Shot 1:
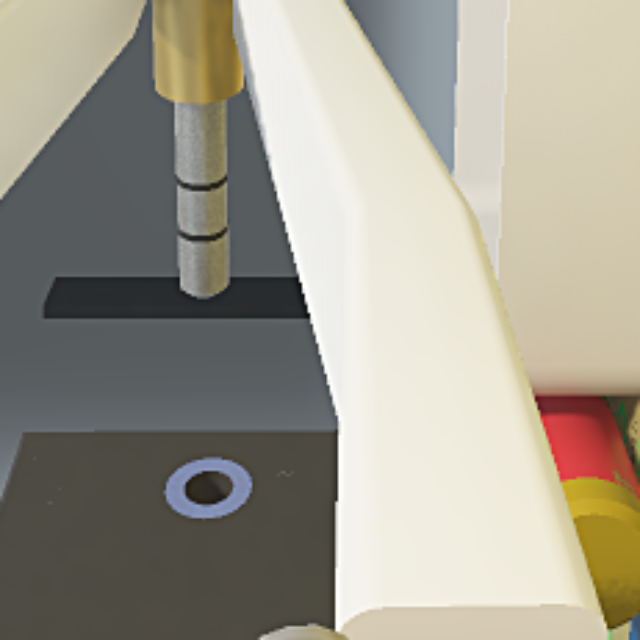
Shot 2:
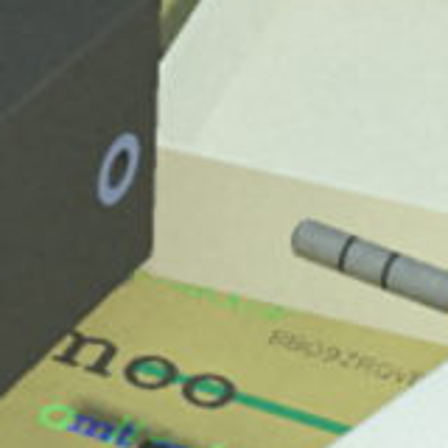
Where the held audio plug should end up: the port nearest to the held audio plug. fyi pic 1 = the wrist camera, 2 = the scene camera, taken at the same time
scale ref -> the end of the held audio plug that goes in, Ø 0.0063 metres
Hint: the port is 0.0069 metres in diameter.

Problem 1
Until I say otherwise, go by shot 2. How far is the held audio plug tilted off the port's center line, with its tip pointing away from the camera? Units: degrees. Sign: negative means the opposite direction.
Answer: 0

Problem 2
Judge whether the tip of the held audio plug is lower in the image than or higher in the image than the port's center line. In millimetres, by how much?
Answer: 0 mm

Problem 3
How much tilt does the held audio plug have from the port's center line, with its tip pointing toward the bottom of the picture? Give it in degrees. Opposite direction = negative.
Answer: 0
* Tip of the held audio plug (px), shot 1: [204, 287]
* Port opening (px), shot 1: [208, 487]
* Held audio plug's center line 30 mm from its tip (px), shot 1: [199, 83]
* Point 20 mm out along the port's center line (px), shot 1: [205, 370]
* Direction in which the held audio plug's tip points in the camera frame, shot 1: [-0.05, 0.93, 0.37]
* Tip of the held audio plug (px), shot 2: [297, 235]
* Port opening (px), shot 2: [118, 169]
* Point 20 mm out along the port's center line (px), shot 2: [225, 210]
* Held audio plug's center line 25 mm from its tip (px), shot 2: [438, 289]
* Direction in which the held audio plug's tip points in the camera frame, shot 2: [-0.87, -0.36, 0.32]
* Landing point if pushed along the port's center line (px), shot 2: [120, 167]
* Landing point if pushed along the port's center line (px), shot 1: [209, 484]

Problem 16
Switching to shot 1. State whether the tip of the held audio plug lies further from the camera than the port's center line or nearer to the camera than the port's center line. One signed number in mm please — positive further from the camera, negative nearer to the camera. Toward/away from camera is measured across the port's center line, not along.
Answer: 1
